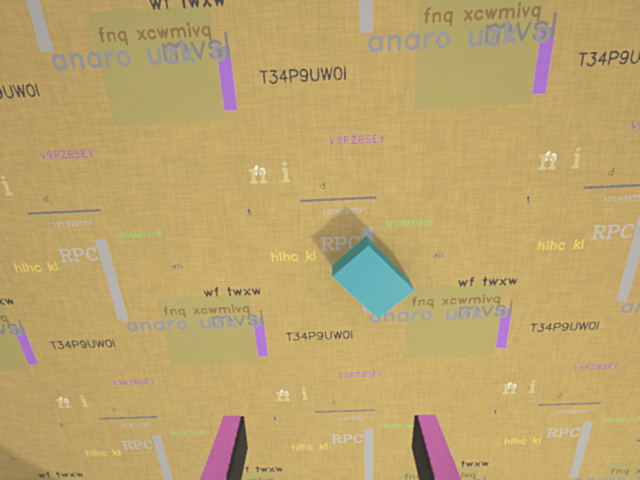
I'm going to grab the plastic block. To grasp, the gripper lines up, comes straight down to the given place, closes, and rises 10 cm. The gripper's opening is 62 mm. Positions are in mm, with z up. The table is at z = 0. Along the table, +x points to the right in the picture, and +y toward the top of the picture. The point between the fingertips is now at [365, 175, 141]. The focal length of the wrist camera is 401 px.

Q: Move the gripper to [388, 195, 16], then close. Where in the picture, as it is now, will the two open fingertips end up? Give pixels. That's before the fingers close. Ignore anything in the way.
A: [314, 248] and [411, 247]

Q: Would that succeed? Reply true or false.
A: false
